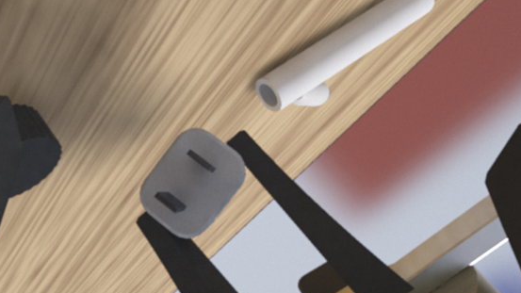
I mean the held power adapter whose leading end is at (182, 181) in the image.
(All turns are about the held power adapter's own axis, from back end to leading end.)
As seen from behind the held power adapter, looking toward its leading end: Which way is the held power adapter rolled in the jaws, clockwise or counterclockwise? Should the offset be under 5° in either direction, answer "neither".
Clockwise
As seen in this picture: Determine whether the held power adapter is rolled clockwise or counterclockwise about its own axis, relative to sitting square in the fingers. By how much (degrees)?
13° counterclockwise
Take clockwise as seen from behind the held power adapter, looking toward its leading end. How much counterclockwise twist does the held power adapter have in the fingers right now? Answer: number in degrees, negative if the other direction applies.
-13
